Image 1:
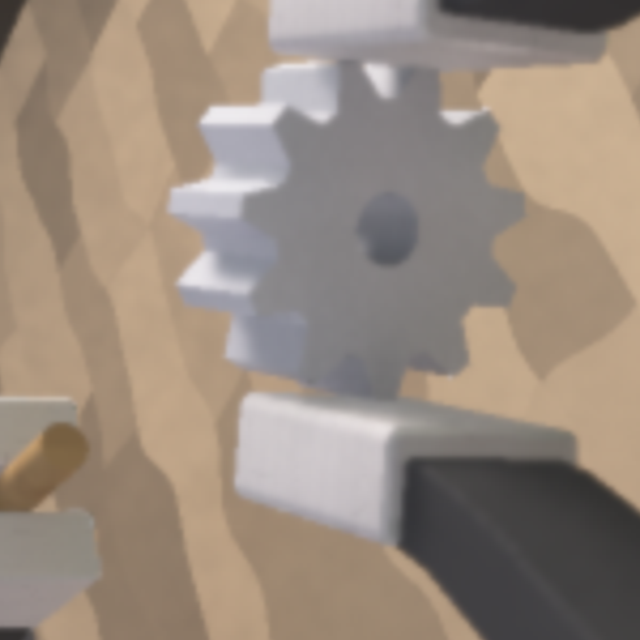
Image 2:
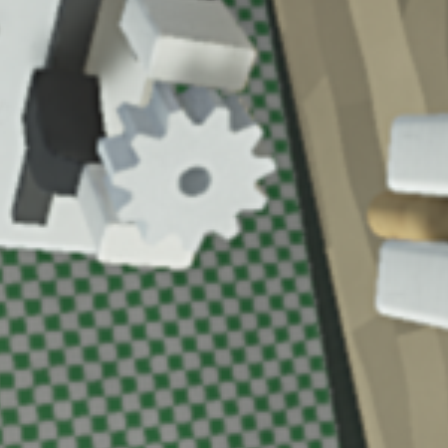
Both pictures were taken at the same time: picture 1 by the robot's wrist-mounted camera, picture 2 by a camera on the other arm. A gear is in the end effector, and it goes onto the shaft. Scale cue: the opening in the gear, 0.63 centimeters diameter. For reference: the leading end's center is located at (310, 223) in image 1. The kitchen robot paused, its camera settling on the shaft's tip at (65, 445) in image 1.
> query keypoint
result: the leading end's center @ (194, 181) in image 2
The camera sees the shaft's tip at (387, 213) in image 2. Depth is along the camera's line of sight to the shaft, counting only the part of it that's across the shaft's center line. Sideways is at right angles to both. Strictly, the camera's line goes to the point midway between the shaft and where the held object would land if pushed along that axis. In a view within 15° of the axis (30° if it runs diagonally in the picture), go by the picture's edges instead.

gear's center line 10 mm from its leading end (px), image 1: (373, 228)
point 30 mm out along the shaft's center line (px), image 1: (172, 342)
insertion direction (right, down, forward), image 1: [-0.38, 0.48, 0.79]
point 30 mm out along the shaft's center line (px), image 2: (285, 204)
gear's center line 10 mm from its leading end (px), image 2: (180, 153)
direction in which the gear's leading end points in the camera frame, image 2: [0.31, 0.52, -0.80]
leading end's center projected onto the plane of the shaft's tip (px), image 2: (377, 193)
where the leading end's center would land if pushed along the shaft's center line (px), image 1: (53, 467)
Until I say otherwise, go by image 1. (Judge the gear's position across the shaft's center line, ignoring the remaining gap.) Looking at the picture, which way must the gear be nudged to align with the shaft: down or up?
Up
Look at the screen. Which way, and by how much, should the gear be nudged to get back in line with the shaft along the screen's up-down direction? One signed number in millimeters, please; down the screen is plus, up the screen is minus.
-1 mm
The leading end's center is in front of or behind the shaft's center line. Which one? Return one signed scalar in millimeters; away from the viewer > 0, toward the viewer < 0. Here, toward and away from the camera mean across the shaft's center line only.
-3
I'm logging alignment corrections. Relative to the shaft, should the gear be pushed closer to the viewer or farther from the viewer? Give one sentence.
It should be pushed farther from the viewer.
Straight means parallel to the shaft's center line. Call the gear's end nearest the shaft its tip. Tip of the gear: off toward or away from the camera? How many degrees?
Away, 18°
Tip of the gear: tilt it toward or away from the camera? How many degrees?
Toward, 18°
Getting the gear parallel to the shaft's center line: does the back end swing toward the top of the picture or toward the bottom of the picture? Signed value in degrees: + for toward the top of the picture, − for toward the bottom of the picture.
24
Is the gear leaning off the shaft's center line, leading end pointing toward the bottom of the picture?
no
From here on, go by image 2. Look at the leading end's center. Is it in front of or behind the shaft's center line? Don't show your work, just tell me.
in front
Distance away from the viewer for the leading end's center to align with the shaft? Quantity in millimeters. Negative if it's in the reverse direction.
2
